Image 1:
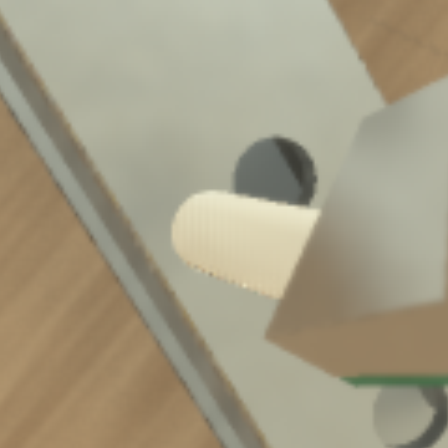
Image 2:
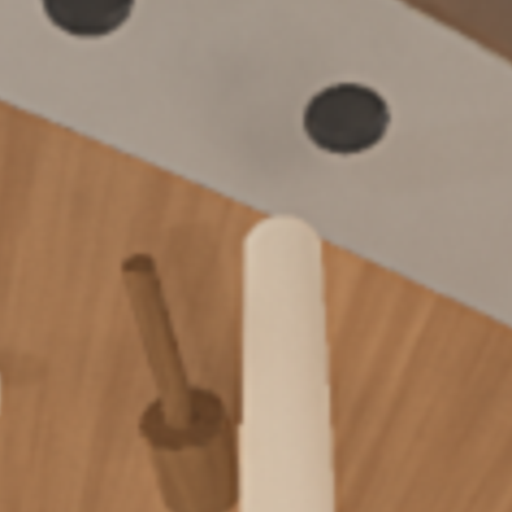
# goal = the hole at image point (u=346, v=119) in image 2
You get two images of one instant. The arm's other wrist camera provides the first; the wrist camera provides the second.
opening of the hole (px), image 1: (275, 180)
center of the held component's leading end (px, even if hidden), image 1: (208, 231)
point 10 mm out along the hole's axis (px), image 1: (303, 187)
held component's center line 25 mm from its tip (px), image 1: (282, 251)
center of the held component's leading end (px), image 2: (282, 243)
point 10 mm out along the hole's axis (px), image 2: (352, 174)
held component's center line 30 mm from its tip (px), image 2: (286, 452)
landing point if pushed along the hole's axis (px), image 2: (280, 181)
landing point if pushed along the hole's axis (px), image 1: (182, 221)
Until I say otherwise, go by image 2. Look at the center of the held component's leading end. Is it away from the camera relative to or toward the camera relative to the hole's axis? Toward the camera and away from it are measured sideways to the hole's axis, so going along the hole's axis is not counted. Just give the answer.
away
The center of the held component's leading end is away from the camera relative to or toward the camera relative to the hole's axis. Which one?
away
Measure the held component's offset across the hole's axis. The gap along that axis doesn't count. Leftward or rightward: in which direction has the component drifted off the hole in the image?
Leftward
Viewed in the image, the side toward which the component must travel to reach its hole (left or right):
Right
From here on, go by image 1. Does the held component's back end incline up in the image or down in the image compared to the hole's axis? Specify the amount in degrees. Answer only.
up, 1°
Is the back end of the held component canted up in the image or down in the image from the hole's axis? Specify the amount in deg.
up, 1°
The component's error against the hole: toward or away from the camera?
Toward
